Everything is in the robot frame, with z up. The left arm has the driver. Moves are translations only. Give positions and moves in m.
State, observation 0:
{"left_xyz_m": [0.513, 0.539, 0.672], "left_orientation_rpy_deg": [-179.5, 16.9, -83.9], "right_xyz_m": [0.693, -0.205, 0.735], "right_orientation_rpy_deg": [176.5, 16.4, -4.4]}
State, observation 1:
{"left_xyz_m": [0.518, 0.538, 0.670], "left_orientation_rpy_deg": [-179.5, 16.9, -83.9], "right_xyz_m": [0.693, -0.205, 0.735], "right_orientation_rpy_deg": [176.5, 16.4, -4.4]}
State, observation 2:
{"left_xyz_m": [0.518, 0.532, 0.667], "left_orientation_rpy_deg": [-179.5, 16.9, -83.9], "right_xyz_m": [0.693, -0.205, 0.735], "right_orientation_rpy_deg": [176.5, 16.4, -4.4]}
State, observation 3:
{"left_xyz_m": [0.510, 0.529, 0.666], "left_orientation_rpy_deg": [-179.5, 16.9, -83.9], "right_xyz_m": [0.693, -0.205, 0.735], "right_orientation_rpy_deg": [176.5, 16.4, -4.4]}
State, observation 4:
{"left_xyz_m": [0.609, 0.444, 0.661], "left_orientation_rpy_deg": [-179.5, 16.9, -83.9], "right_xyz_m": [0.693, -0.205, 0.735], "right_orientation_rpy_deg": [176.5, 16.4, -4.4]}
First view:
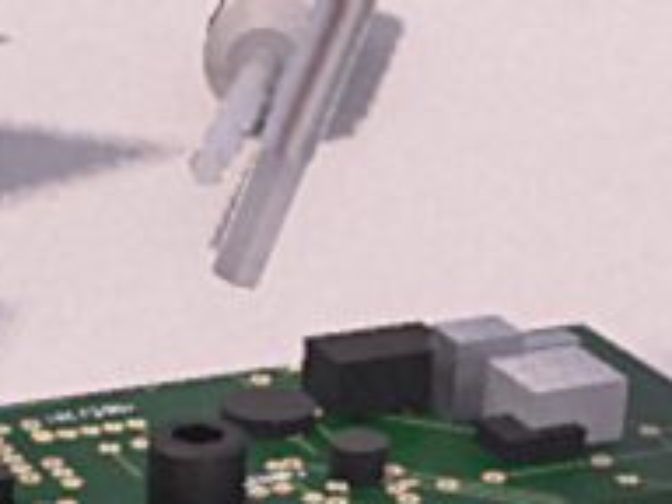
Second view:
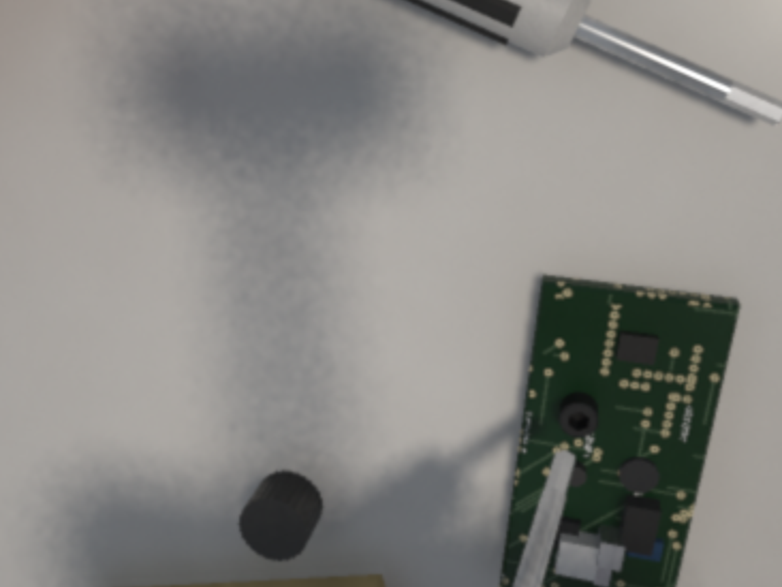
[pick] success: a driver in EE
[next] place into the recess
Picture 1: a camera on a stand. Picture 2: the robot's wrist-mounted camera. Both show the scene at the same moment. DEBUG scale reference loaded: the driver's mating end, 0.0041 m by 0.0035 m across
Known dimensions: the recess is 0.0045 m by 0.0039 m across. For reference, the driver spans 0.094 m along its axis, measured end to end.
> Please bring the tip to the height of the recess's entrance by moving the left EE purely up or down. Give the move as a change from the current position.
[0.000, 0.000, -0.013]
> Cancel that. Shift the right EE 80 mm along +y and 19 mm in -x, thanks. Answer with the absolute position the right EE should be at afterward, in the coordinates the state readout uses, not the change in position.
[0.674, -0.125, 0.735]
